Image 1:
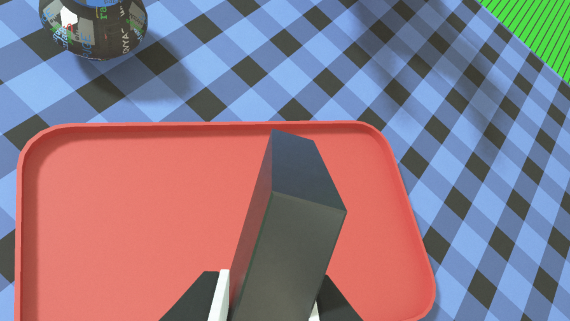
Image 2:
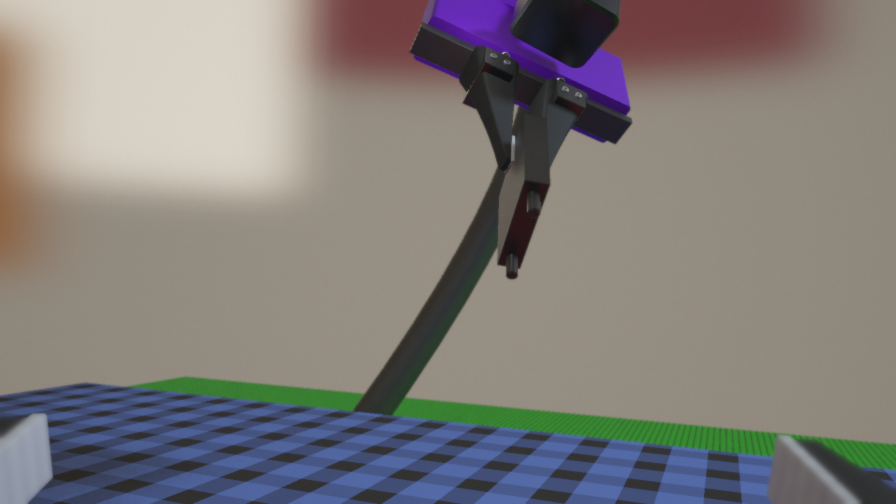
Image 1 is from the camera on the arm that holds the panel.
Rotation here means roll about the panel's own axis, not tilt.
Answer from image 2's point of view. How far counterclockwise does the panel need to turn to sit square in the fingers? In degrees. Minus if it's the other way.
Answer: -14.2
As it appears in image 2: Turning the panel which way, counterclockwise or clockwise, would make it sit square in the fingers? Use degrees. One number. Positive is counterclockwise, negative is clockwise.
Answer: -14.2
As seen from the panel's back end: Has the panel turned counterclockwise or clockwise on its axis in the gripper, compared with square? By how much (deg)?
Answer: Clockwise, 14.2°
